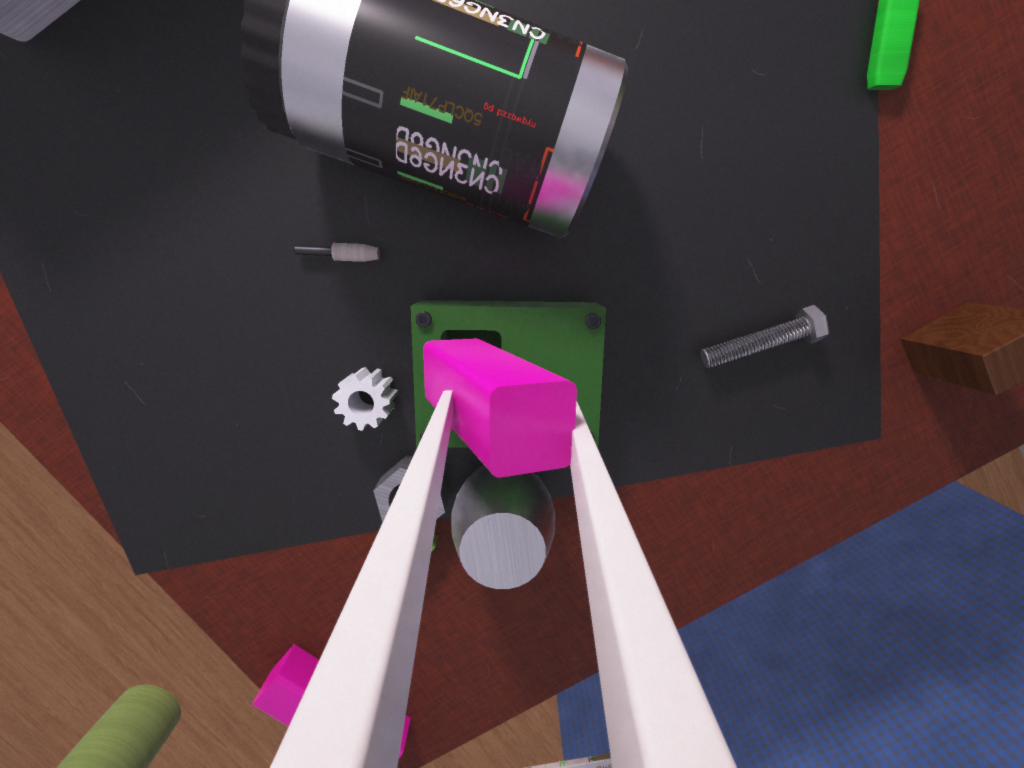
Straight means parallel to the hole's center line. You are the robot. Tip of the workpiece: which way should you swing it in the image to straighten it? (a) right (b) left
a
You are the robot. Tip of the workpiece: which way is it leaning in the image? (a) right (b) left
b
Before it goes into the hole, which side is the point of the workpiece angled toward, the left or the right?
It's angled toward the left.
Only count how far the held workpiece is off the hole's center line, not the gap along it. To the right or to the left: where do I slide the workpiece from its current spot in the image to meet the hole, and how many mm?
To the right, 6.3 mm
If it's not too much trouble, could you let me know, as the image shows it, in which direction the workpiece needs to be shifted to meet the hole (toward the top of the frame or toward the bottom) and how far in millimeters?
Toward the top of the frame, 1.9 mm
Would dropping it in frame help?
No
